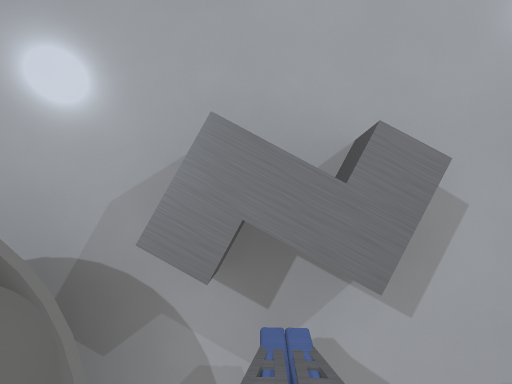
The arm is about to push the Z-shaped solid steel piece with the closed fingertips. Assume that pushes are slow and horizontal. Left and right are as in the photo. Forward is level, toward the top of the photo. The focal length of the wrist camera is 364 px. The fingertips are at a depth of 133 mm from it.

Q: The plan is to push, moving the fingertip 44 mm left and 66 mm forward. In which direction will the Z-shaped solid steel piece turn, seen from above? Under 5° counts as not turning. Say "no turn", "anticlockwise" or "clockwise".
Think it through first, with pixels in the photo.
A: The push goes from (284, 344) to (168, 164).
In the photo, it goes mostly up.
The center of mass is at (290, 203).
The push's line passes left of the center of mass.
Pushing up, left of the center of mass, turns it clockwise.
Answer: clockwise
